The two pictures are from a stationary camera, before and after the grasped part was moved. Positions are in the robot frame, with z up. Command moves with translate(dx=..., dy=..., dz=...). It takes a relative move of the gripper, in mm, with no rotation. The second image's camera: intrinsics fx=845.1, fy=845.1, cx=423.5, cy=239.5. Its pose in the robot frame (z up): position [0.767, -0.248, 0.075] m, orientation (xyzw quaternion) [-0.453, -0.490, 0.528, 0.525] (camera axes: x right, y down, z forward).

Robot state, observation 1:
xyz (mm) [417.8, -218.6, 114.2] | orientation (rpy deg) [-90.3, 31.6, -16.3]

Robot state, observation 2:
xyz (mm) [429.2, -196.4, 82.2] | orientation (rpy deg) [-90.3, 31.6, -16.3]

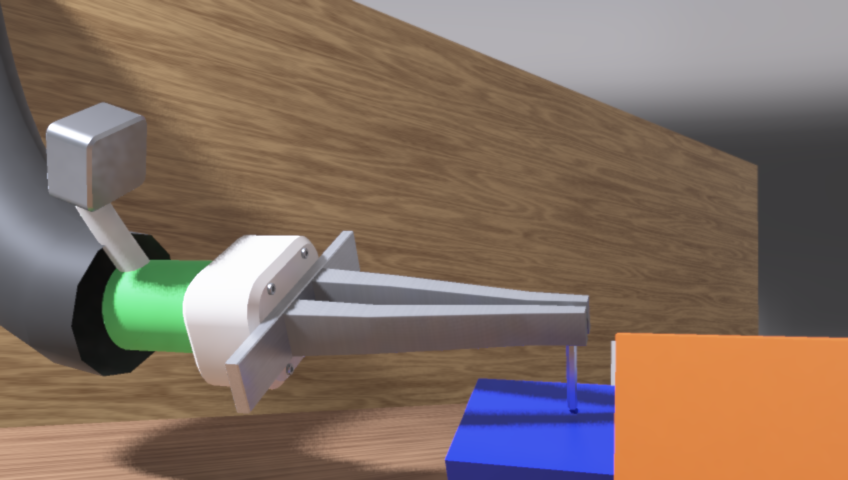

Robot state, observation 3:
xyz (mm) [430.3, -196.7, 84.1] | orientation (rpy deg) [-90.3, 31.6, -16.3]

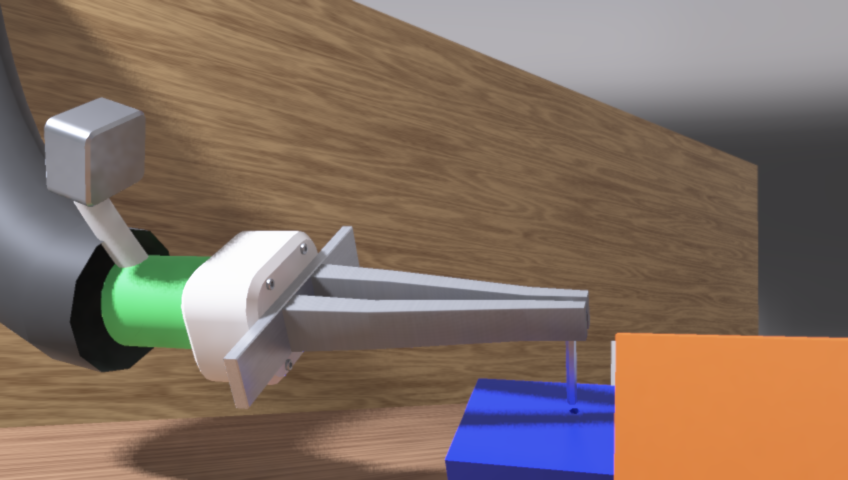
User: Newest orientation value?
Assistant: [-90.3, 31.6, -16.3]
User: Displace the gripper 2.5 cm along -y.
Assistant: translate(dx=0.0, dy=-25.0, dz=0.0)
